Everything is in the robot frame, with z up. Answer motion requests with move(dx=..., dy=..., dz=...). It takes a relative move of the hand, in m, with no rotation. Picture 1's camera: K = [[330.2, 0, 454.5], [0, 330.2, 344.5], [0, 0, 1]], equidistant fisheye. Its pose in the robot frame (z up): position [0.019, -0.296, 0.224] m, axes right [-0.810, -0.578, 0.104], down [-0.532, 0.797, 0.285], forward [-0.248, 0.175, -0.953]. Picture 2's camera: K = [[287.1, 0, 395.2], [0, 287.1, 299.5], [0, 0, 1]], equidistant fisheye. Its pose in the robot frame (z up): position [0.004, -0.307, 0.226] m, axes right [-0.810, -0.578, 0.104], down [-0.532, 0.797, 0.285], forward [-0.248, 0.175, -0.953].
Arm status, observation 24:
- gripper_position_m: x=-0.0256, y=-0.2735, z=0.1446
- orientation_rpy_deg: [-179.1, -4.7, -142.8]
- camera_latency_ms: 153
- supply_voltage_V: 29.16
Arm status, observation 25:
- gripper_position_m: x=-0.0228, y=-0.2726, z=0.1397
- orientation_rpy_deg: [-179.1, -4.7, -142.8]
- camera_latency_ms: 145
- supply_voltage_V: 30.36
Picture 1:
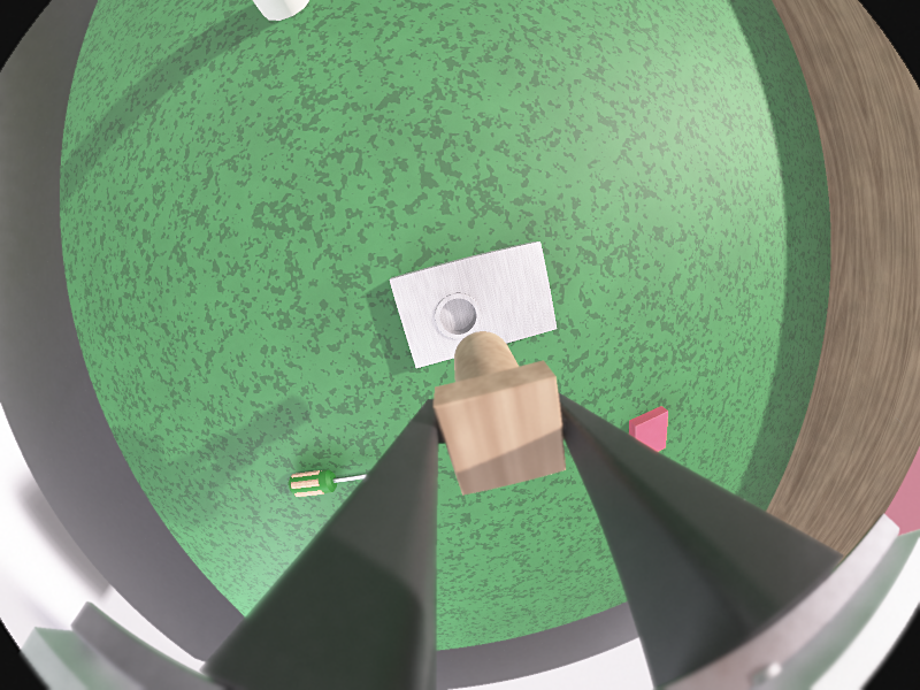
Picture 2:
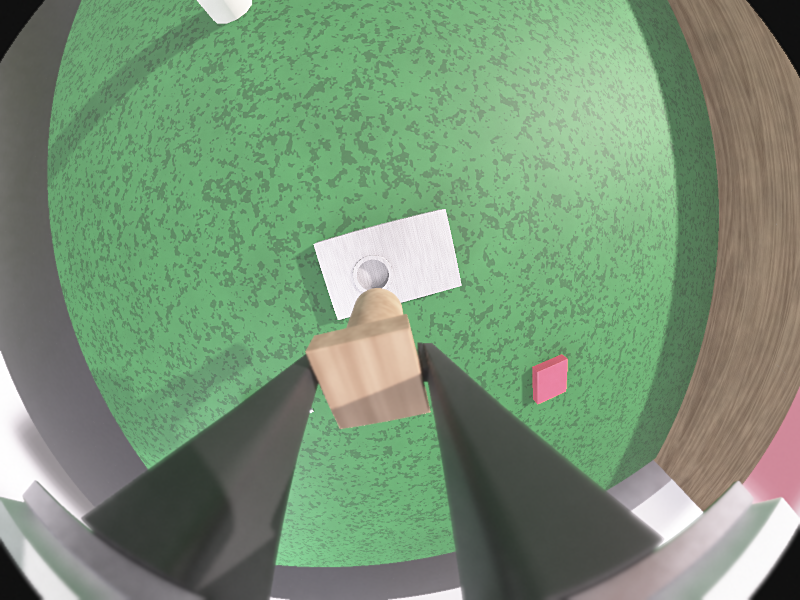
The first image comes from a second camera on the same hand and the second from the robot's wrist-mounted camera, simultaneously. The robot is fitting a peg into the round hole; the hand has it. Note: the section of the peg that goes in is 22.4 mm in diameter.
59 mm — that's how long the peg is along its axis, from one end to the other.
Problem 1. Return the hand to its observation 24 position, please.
move(dx=-0.0028, dy=-0.0009, dz=0.0049)
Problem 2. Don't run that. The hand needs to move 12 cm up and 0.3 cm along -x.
move(dx=-0.0030, dy=0.0000, dz=0.1200)
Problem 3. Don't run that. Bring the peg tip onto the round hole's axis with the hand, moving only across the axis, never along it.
move(dx=-0.0003, dy=0.0004, dz=0.0000)
